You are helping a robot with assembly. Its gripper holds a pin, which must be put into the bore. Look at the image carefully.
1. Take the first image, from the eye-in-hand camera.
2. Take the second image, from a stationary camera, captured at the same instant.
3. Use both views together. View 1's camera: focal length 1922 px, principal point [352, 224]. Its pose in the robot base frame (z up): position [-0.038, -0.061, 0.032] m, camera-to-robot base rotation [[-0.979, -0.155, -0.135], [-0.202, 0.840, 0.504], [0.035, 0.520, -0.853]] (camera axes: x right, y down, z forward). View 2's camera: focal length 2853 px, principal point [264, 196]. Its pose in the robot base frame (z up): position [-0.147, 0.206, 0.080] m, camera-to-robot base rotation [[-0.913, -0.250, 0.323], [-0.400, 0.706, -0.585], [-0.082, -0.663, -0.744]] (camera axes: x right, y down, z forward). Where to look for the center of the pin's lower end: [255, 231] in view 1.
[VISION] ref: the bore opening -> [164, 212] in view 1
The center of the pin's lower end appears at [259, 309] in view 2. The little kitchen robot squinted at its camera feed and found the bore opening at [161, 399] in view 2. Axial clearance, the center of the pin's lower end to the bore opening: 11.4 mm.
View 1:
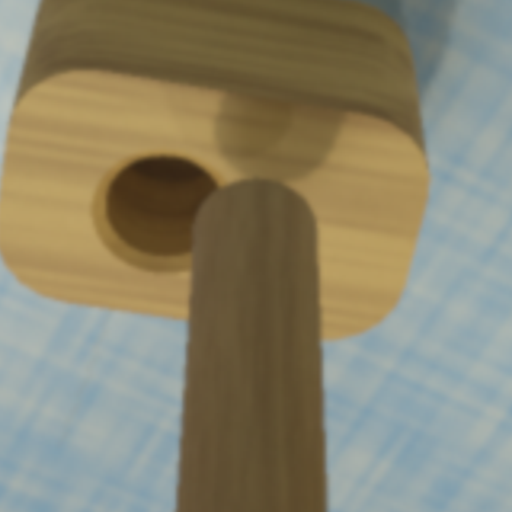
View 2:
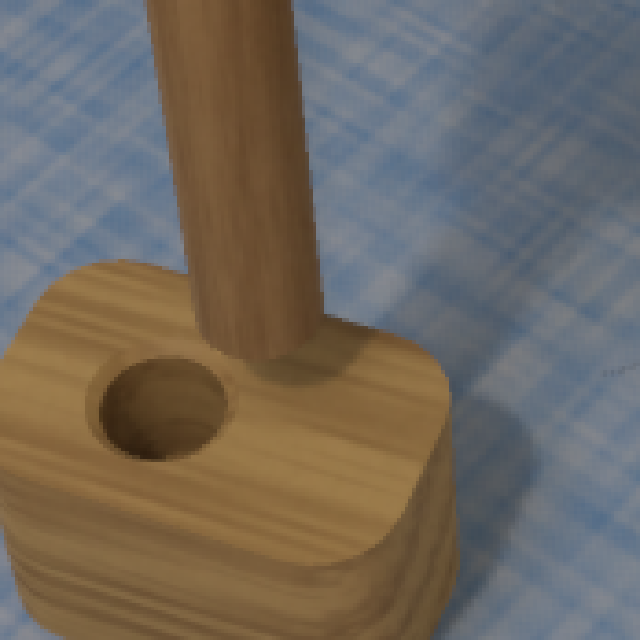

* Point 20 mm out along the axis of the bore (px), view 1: [154, 312]
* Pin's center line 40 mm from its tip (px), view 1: [252, 468]
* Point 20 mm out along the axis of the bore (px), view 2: [139, 275]
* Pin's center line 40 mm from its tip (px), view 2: [222, 29]
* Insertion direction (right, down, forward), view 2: [0.08, 0.66, 0.74]
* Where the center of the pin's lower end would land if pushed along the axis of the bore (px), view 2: [268, 378]
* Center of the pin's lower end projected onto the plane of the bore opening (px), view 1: [256, 178]
